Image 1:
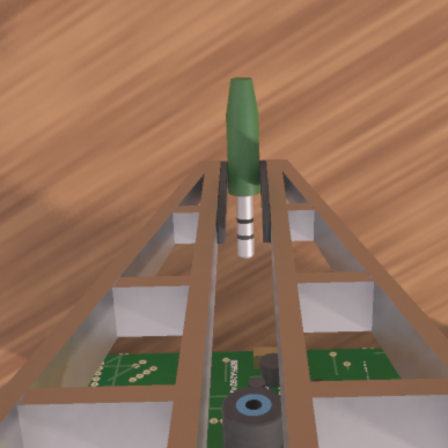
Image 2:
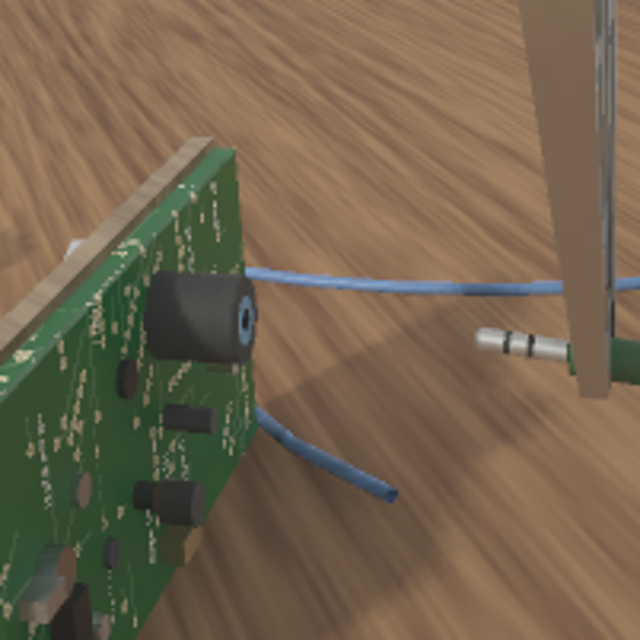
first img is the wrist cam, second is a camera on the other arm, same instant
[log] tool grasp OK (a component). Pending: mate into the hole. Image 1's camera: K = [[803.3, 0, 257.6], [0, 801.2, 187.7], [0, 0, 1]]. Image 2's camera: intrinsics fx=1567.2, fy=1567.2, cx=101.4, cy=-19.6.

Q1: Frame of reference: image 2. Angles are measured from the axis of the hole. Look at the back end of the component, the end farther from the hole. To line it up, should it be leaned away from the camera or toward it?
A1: Toward it

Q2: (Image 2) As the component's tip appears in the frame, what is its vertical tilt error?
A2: Tip tilted up

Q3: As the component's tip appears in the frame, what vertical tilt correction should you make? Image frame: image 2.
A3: Tip tilted down

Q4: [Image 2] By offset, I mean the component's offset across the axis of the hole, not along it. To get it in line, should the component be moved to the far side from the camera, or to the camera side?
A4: To the camera side, 1 mm.
